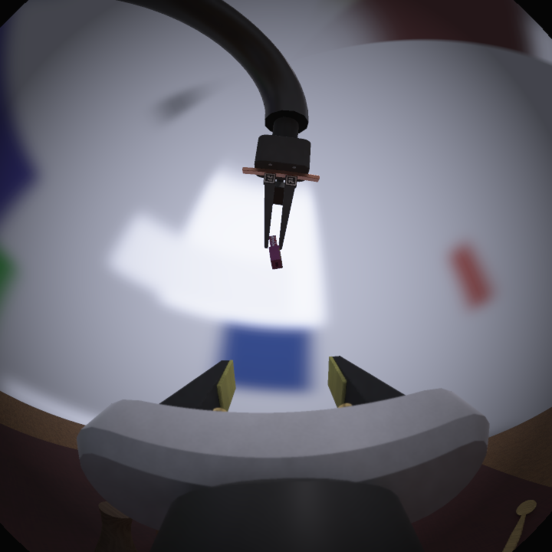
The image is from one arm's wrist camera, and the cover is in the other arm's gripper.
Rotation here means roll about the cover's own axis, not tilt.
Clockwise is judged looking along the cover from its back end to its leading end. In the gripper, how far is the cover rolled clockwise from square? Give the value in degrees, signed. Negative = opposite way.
12

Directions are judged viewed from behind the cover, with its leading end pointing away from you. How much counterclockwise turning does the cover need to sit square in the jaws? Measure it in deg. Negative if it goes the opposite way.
12
